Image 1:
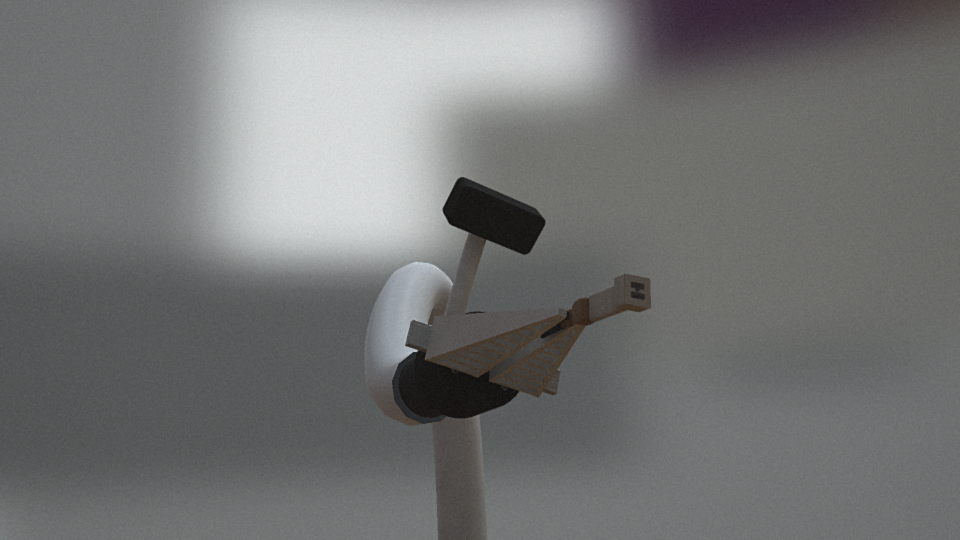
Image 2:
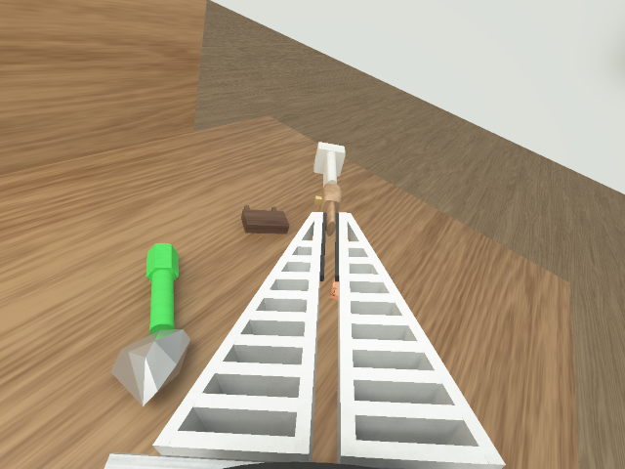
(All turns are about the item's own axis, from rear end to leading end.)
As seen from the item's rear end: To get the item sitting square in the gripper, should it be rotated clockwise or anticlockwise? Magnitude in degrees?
11° anticlockwise
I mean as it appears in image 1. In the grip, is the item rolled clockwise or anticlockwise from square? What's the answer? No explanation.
anticlockwise
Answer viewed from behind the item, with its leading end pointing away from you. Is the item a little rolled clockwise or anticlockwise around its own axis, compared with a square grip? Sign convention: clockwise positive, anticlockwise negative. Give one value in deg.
11
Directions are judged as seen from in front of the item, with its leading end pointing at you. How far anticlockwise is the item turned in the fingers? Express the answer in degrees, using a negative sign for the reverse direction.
11
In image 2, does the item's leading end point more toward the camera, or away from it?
away
